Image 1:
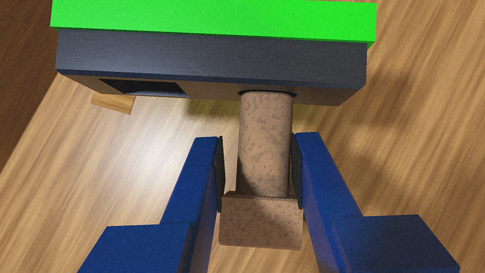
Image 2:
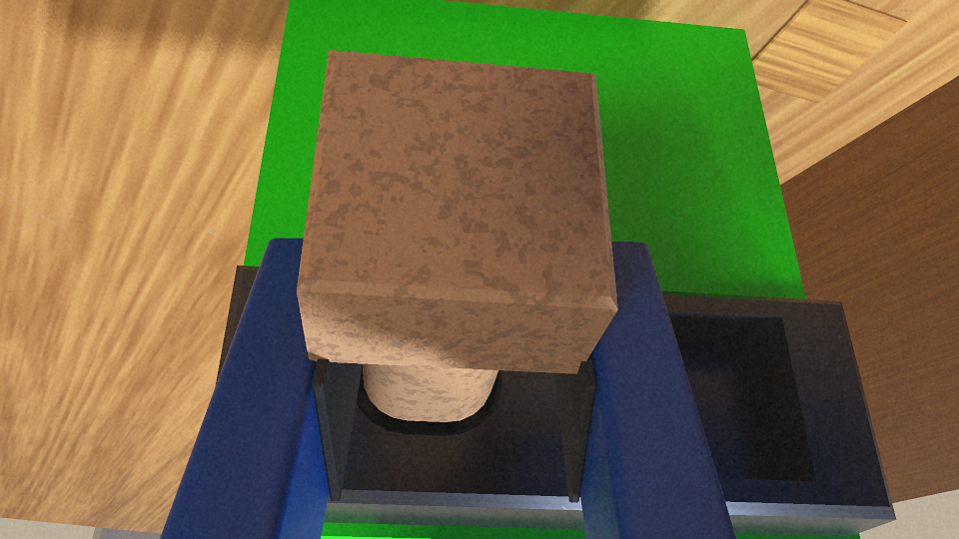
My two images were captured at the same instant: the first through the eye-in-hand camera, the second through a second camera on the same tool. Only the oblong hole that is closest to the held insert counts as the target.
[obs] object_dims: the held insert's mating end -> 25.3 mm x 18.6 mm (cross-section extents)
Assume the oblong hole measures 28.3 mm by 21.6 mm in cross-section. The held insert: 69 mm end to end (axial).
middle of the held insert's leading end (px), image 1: (267, 95)
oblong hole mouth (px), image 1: (267, 94)
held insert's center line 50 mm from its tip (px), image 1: (261, 199)
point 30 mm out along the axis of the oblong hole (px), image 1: (264, 156)
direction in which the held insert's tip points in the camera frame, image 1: [0.06, -0.99, 0.08]
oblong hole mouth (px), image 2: (427, 377)
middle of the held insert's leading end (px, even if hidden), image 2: (427, 377)
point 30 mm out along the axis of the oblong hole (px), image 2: (438, 310)
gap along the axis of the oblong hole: 0 mm
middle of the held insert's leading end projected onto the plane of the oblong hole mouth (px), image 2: (427, 378)
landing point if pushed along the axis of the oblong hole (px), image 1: (267, 94)
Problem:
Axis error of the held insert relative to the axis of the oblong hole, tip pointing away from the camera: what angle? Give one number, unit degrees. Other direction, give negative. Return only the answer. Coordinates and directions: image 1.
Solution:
0
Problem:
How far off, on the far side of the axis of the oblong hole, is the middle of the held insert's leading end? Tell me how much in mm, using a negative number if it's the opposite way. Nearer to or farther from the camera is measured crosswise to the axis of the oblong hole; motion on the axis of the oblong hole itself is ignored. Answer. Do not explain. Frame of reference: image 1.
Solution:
0
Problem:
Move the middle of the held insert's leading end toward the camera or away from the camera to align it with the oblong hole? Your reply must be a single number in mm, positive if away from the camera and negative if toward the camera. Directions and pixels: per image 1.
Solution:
0
